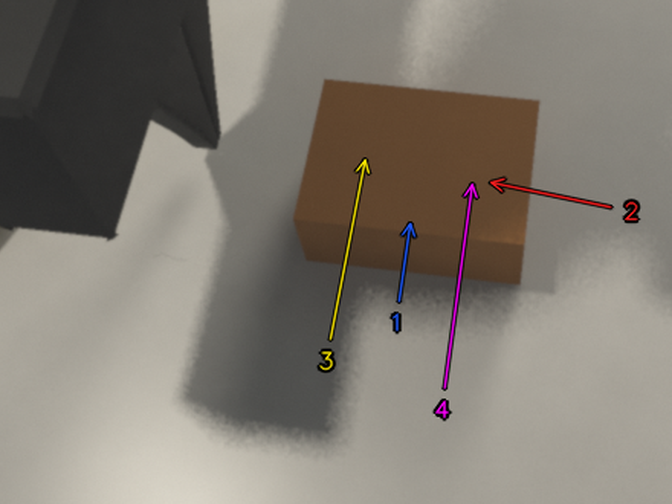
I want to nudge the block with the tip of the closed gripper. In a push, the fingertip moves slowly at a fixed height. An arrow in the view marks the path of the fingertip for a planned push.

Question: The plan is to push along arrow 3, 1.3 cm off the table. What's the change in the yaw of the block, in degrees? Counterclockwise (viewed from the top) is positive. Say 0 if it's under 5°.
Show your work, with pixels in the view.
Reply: The push goes from [330, 339] to [365, 160].
In the view, it goes mostly up.
The center of mass is at [421, 181].
The push's line passes left of the center of mass.
Pushing up, left of the center of mass, turns it clockwise.
Answer: -42
